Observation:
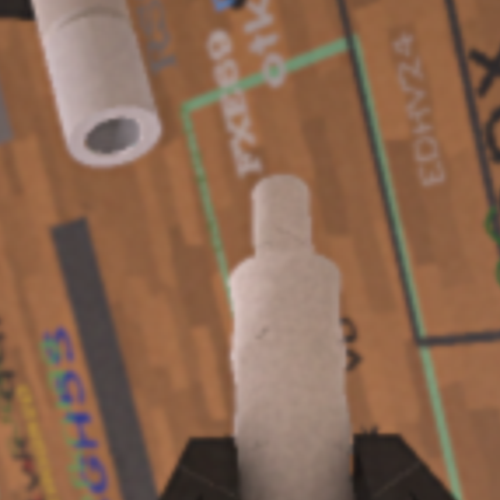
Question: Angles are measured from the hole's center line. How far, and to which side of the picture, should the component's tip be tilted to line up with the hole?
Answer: 12° to the left

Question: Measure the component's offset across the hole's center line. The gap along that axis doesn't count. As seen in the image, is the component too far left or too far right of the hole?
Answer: Too far right

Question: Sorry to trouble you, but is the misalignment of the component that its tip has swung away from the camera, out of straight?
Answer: Yes
